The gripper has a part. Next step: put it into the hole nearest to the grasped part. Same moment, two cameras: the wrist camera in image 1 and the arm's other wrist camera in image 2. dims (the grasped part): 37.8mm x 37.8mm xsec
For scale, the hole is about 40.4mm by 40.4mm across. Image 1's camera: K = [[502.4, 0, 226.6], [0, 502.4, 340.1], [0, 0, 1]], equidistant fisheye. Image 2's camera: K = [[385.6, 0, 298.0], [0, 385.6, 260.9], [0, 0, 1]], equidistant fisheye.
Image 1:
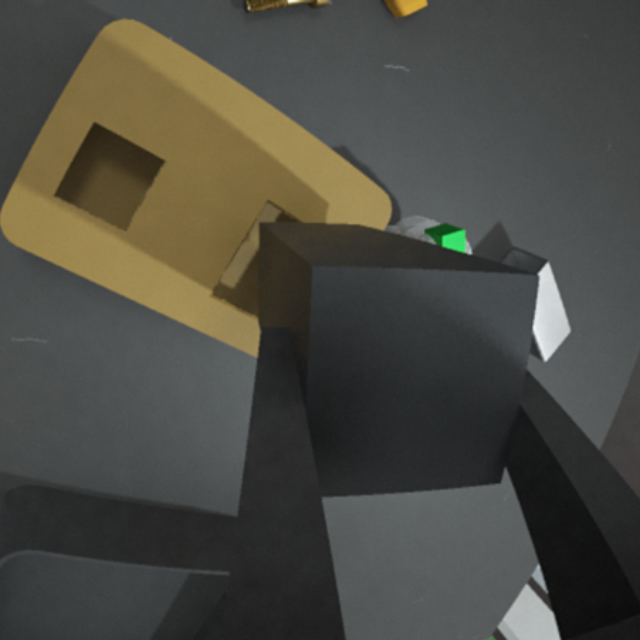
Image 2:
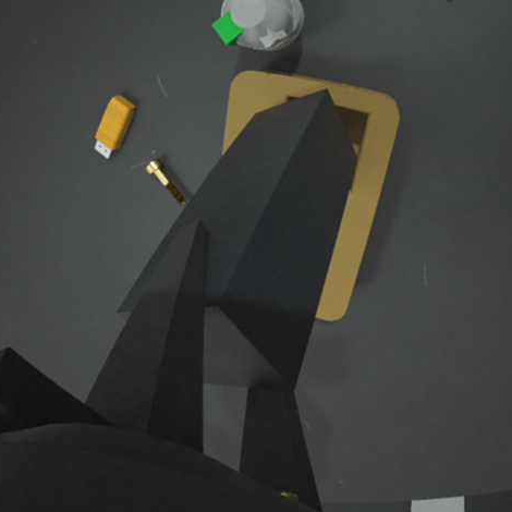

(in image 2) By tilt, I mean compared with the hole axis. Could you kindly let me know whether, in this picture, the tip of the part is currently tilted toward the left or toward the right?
The tip is tilted toward the right.

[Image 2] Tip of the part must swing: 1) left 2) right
1

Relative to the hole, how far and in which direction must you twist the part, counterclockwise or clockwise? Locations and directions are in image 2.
Twist it 31° clockwise.

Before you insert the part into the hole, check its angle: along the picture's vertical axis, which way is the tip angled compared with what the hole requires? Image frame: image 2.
Up

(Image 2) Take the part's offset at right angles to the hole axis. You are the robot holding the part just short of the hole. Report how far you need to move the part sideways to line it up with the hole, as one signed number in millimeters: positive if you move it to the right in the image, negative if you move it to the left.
+4.8 mm

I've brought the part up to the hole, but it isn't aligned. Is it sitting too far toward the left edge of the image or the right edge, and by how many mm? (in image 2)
The left edge, 4.8 mm

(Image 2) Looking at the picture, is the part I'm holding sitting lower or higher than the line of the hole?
higher

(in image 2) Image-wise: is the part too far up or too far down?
Too far up
